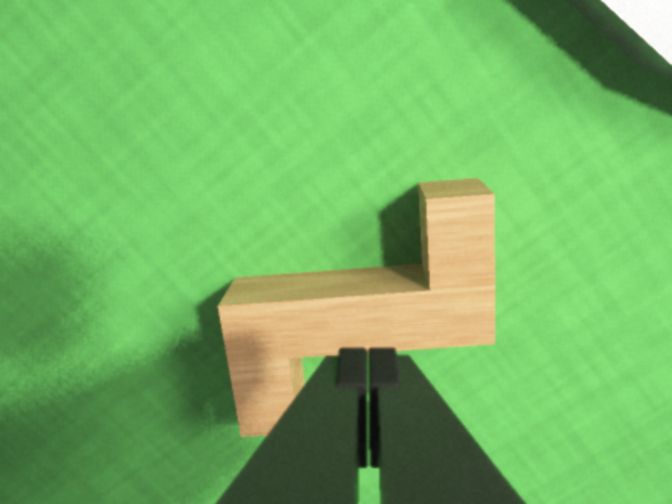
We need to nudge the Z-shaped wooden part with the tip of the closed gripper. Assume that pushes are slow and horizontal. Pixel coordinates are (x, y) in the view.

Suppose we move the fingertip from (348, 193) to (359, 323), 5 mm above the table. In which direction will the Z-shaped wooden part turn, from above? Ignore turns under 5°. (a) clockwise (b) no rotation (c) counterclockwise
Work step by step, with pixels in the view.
In the view, it goes mostly down.
The center of mass is at (358, 308). Projected to the push's height, it's at (358, 298).
The push's line passes through the center of mass.
Pushing down, through the center of mass, slides it with almost no turn.
Answer: b
